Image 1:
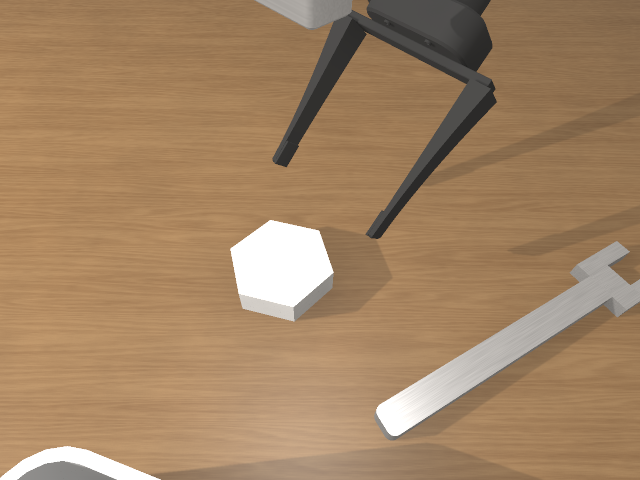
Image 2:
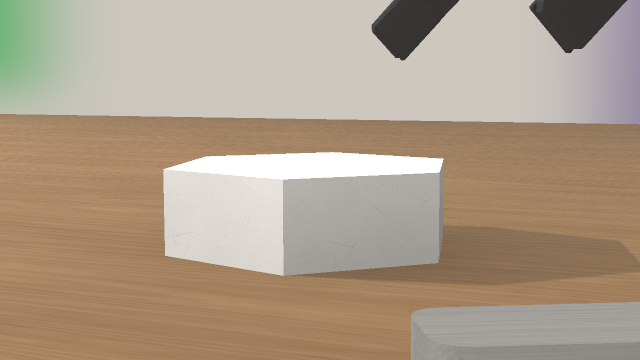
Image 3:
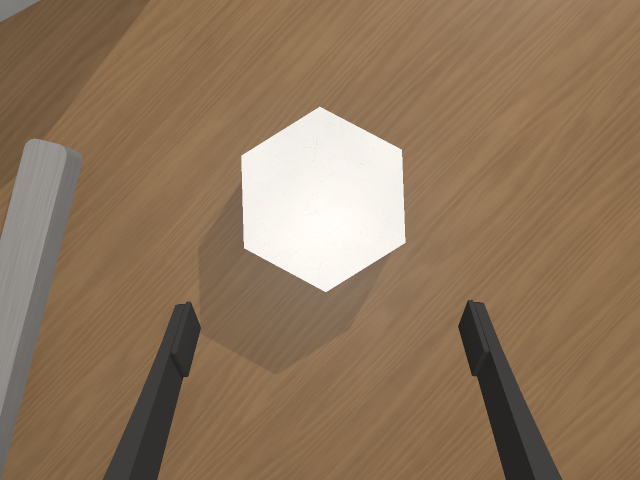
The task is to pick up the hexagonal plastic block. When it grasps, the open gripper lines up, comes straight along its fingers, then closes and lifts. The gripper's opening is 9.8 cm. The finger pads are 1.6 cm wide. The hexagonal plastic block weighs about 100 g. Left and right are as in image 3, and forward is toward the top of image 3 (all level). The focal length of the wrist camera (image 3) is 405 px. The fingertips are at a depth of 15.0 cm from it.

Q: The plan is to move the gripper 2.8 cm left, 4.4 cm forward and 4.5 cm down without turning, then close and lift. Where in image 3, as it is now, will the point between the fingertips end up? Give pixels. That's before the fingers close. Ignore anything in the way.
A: [271, 207]

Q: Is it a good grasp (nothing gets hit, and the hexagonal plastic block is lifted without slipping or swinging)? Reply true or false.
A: false

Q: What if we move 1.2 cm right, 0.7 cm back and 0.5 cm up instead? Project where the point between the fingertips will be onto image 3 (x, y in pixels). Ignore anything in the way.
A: [361, 335]

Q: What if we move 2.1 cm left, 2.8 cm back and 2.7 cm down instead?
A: [280, 367]
